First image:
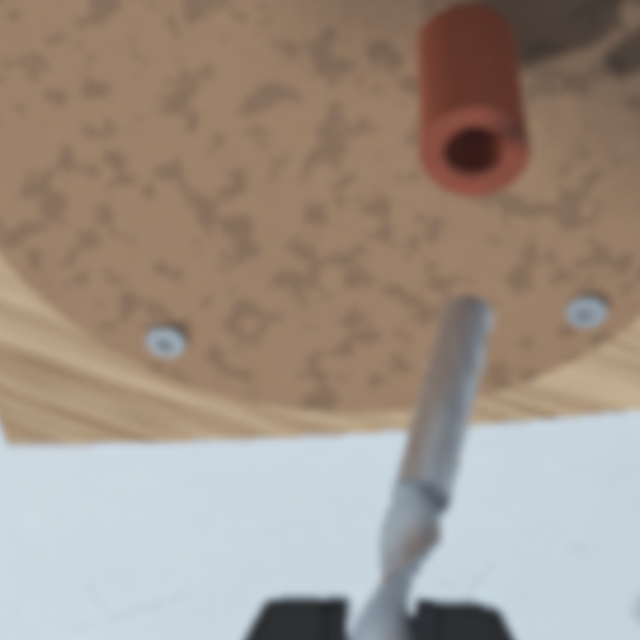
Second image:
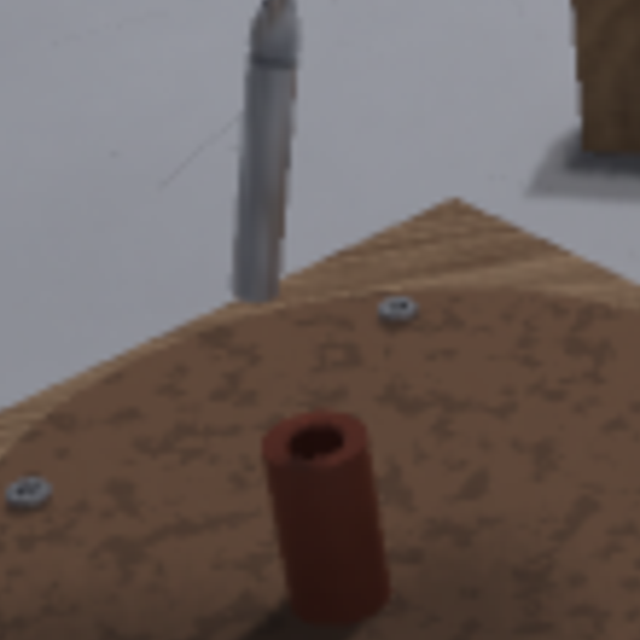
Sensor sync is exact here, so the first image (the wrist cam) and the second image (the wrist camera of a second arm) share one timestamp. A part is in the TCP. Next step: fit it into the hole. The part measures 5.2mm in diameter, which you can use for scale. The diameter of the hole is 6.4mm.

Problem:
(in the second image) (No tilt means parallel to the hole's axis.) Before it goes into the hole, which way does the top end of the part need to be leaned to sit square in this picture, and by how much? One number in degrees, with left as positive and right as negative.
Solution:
12°
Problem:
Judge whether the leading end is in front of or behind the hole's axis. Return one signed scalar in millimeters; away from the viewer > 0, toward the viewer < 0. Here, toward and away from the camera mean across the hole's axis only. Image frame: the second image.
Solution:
9.7
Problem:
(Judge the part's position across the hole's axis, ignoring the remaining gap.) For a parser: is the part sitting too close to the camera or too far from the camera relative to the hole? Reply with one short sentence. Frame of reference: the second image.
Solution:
It is too far from the camera.
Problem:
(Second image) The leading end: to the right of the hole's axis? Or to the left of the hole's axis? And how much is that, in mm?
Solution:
Left, 3.7 mm
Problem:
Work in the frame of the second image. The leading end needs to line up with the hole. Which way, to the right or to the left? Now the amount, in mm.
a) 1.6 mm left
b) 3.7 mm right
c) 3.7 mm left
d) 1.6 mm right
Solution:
b
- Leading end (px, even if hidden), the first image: (468, 312)
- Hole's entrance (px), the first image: (475, 152)
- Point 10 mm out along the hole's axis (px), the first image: (480, 211)
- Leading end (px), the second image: (254, 295)
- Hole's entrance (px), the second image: (314, 440)
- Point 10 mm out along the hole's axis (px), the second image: (301, 362)
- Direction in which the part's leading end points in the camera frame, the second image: [-0.19, 0.83, 0.53]
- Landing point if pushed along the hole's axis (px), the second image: (272, 399)
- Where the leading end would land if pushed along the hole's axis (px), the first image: (463, 228)
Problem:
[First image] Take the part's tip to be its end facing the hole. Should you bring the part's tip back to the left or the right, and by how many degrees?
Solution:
The left, 11°
